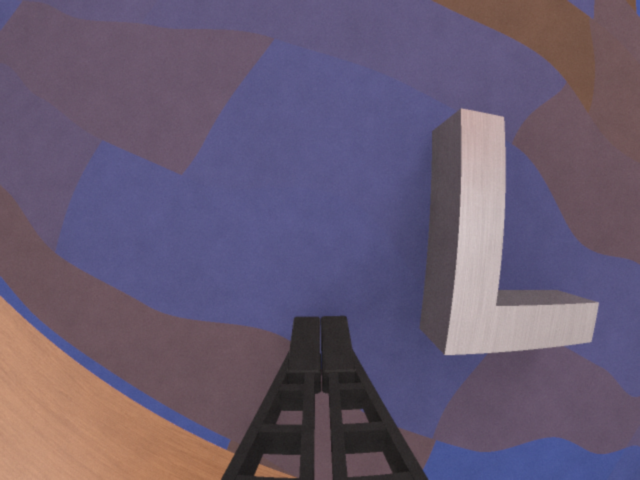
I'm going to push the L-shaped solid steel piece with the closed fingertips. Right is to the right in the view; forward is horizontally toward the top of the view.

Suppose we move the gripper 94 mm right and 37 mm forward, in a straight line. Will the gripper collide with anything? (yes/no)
yes
